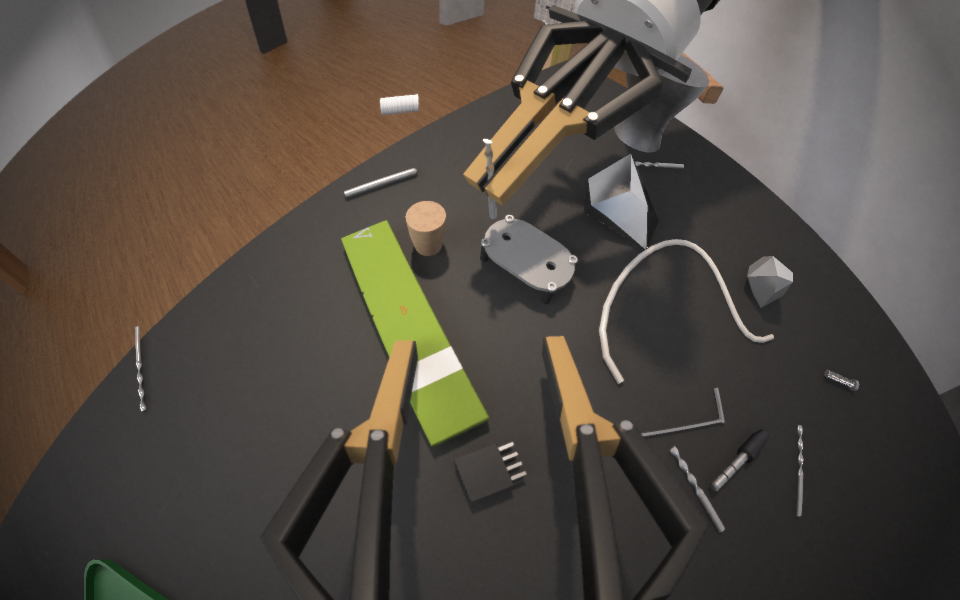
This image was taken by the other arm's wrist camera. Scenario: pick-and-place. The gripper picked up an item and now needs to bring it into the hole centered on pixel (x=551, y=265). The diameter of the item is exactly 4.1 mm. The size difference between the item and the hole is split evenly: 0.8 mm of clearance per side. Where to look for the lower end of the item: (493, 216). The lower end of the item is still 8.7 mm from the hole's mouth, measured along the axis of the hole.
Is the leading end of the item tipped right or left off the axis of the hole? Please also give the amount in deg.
5 degrees right
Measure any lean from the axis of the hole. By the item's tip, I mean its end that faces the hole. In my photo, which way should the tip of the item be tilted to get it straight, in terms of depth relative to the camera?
Toward the camera
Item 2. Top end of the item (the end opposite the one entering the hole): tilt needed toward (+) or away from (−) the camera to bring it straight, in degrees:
-9°
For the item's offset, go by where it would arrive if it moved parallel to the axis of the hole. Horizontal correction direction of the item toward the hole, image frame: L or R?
R
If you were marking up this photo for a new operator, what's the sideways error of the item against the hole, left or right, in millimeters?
Left, 38.0 mm
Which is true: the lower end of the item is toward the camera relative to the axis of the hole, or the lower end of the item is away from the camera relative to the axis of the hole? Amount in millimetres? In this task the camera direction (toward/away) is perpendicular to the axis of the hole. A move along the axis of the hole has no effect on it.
16.8 mm away
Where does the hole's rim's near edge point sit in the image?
(550, 270)
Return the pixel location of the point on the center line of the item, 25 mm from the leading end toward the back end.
(491, 190)
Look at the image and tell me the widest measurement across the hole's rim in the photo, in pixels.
10
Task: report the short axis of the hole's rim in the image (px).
8
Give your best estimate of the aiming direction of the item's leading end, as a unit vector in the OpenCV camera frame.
[0.07, 0.34, 0.94]
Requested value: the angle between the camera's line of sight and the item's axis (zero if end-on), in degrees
32
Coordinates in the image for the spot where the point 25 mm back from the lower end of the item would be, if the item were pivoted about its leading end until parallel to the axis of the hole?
(497, 185)
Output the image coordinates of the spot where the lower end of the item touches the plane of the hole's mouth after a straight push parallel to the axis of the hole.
(492, 226)
